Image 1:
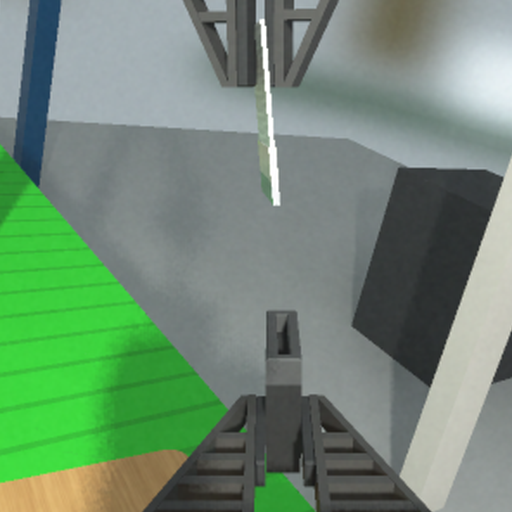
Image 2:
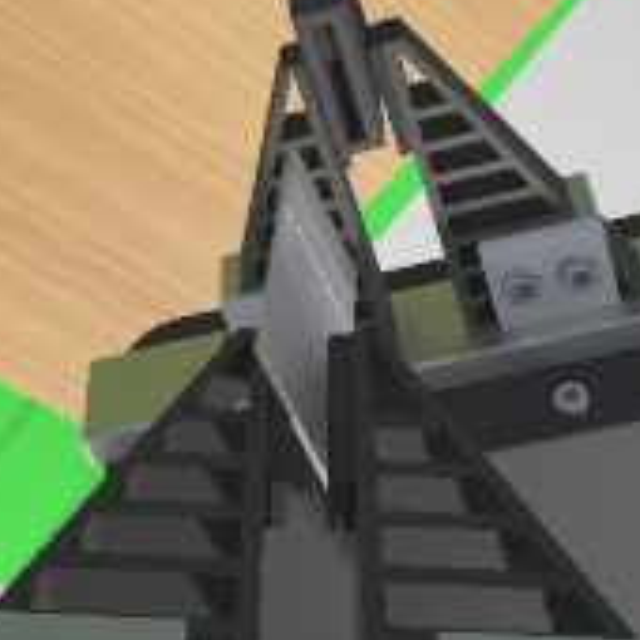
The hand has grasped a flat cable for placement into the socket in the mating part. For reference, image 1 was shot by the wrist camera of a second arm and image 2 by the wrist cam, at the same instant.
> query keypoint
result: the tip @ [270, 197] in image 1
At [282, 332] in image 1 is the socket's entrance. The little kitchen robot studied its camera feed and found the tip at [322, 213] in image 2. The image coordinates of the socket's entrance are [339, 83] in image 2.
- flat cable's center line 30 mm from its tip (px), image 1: [257, 30]
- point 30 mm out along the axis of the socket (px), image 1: [283, 181]
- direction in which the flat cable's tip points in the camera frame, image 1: [0.08, 0.98, 0.19]
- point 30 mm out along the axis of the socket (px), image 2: [350, 241]
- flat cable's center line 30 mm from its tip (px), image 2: [297, 414]
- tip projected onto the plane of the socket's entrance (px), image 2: [315, 77]
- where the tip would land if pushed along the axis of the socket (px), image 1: [270, 328]
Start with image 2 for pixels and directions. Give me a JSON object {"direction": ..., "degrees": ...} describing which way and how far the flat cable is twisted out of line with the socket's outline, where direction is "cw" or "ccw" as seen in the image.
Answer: {"direction": "ccw", "degrees": 8.0}
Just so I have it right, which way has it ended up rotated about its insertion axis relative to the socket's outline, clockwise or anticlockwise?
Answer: Anticlockwise
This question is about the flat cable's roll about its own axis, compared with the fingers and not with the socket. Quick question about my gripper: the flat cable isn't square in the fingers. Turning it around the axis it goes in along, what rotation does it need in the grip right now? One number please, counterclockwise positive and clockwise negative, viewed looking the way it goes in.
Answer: -25.6°
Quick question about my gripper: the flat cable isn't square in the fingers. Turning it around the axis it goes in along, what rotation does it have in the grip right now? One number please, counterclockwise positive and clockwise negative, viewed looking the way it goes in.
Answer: 25.6°
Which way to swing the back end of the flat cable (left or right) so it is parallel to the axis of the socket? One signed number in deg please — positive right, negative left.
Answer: 5.3
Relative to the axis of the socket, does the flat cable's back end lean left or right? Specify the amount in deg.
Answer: left, 5.3°
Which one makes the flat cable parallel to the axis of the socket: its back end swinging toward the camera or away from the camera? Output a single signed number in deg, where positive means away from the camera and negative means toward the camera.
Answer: 3.6
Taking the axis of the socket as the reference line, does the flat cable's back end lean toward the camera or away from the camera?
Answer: toward
